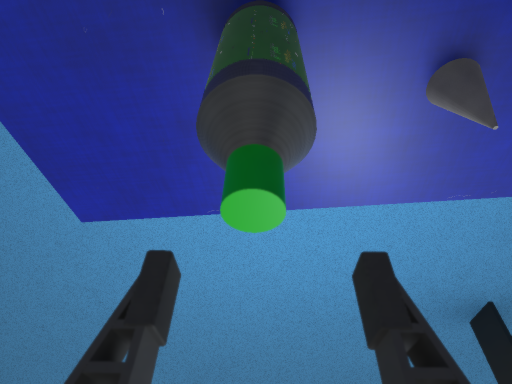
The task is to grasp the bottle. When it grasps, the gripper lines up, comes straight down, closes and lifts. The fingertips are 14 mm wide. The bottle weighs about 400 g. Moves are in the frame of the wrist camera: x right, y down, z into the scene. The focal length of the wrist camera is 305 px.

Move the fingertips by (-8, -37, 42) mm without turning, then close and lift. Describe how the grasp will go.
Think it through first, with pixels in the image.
Open fingertips: (184, 169) and (312, 169)
Their height above the table: 168 mm
Way in: clear.
The fingers overlap it by 30 mm from their tips.
Width at the pads: 27 mm
Once gripped, the pads press on it head-on.
Weight: about 400 g
Center of mass: (258, 86), 2 mm horizontally from the middle of where it's gripped
The pads can hold that.
Answer: It's held firmly, and lifts cleanly.
